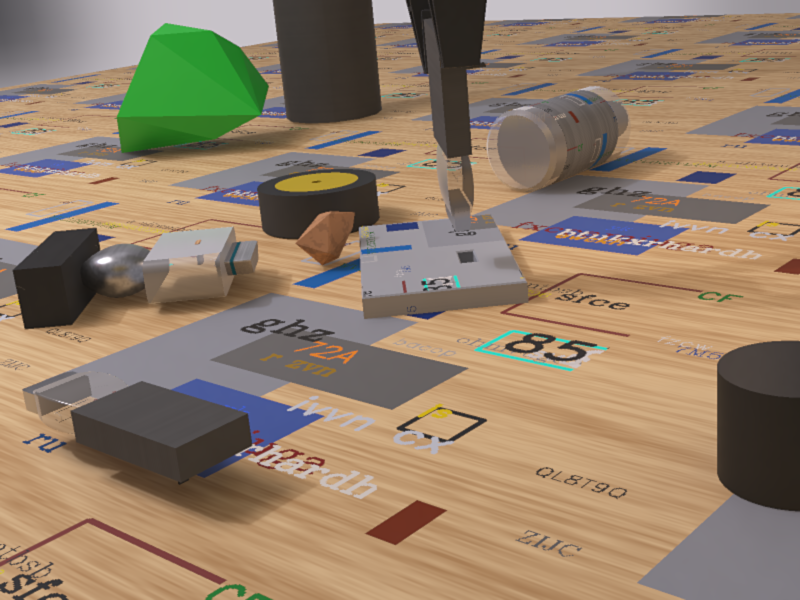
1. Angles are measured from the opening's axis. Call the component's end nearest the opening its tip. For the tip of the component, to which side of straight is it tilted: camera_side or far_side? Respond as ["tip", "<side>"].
["tip", "far_side"]
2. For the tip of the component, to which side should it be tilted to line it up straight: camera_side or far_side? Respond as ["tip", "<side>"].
["tip", "camera_side"]
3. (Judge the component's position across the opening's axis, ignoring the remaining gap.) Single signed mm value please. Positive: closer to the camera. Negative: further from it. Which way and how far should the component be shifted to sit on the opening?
-7.7
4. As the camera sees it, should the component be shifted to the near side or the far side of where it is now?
the far side
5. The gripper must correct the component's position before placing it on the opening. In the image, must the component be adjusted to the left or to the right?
To the right
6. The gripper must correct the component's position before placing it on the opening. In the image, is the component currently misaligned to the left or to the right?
To the left
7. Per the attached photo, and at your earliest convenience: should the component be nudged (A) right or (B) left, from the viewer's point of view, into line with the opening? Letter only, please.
A
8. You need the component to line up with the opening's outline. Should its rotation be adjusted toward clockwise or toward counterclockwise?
It should be adjusted toward clockwise.
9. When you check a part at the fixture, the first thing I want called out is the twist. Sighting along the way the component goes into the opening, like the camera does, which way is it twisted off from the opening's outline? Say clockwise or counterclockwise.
counterclockwise
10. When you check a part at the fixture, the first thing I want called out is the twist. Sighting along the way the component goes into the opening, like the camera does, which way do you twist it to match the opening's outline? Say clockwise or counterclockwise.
clockwise
